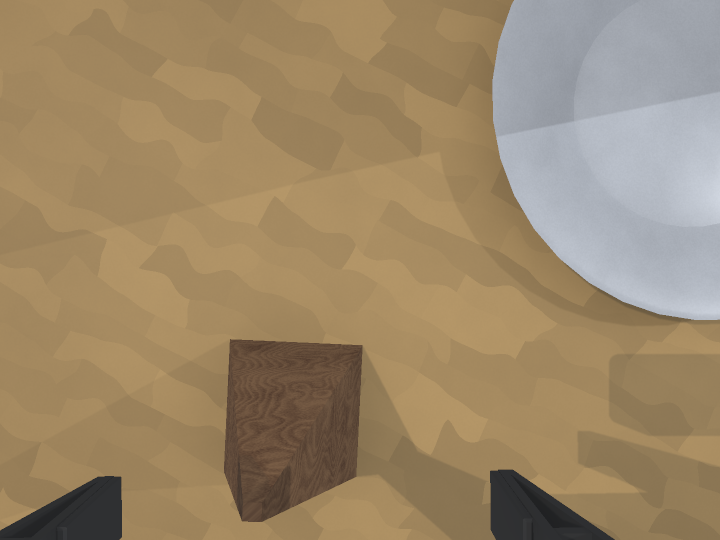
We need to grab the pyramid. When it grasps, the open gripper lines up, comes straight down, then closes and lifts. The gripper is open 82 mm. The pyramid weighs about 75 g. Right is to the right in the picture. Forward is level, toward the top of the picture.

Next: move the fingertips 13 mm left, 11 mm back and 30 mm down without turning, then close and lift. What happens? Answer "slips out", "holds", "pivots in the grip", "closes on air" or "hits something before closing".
holds
